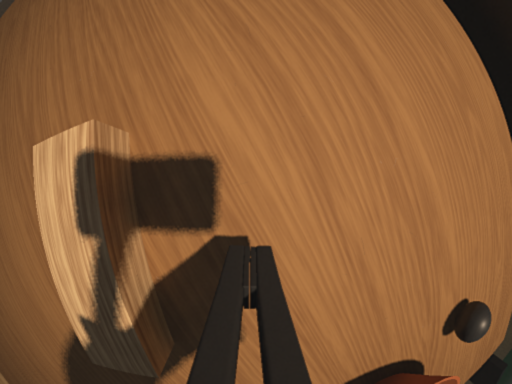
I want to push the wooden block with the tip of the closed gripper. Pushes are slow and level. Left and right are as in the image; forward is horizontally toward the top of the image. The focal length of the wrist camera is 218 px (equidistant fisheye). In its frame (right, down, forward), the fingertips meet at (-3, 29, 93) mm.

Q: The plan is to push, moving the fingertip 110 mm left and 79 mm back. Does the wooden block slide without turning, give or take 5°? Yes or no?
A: No
